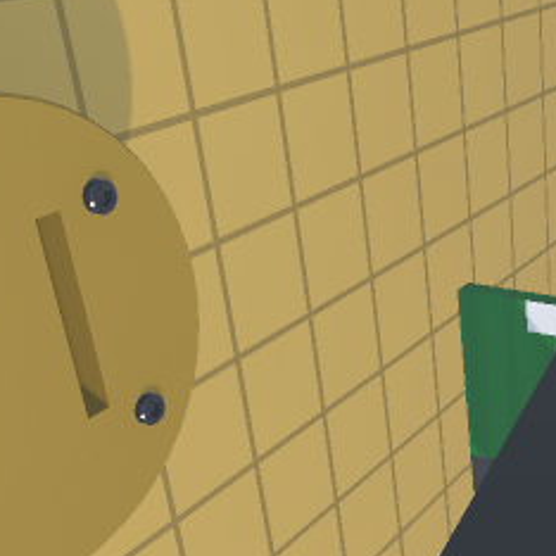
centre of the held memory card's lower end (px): [469, 391]
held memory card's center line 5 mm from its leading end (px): [512, 399]
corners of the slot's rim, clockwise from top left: [35, 219], [59, 210], [109, 406], [88, 419]
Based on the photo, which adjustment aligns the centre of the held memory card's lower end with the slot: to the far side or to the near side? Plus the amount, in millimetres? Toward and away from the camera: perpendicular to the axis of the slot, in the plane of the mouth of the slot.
0.0 mm
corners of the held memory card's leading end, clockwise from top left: [456, 289], [466, 282], [481, 483], [472, 492]
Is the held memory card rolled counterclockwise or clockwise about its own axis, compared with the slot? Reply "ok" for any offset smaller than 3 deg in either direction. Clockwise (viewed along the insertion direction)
ok
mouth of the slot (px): [74, 318]
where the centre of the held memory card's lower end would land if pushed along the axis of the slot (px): [74, 318]
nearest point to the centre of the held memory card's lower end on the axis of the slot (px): [469, 391]
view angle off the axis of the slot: 45 deg
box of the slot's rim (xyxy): [35, 210, 109, 419]
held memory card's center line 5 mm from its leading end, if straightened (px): [512, 399]
